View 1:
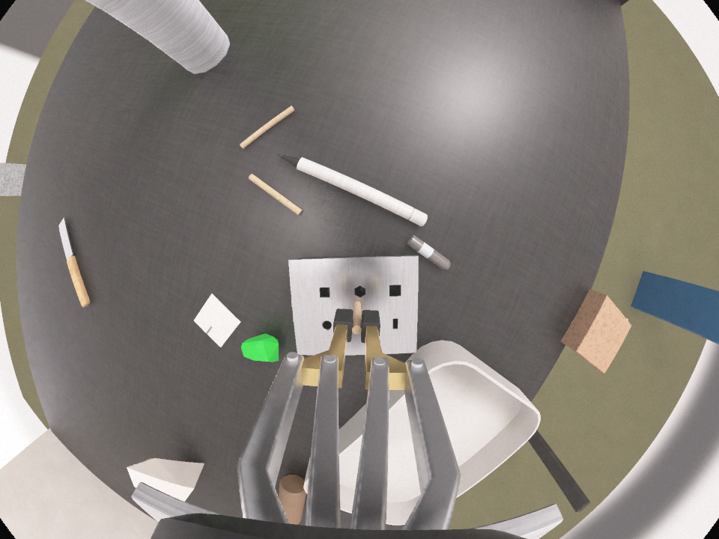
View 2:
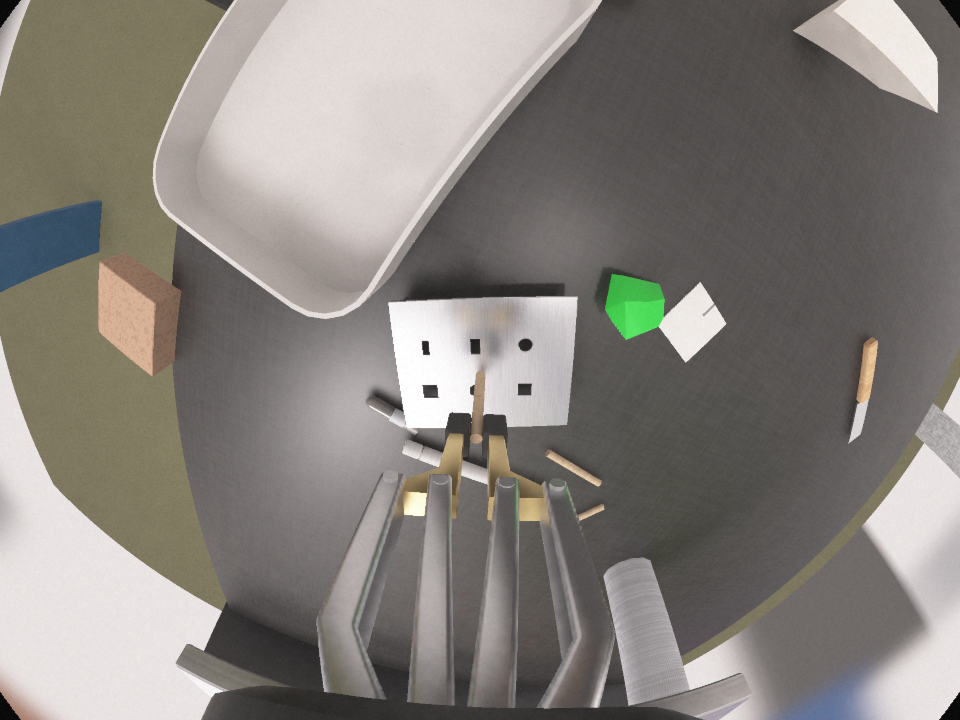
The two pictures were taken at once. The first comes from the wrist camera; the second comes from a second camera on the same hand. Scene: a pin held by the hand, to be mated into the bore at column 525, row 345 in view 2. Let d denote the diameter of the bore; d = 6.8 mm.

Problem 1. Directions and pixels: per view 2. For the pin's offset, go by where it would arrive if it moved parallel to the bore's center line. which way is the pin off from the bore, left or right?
left
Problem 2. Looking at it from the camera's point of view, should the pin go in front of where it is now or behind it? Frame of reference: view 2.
front
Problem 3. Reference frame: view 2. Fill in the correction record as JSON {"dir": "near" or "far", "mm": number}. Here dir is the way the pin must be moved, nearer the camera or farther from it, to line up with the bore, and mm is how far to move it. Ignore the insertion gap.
{"dir": "near", "mm": 14.2}
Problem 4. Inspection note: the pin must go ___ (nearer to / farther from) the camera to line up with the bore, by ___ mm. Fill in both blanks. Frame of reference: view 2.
Nearer to, 14.2 mm
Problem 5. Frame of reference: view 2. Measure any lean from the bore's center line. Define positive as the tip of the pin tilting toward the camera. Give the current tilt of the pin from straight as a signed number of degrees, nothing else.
2
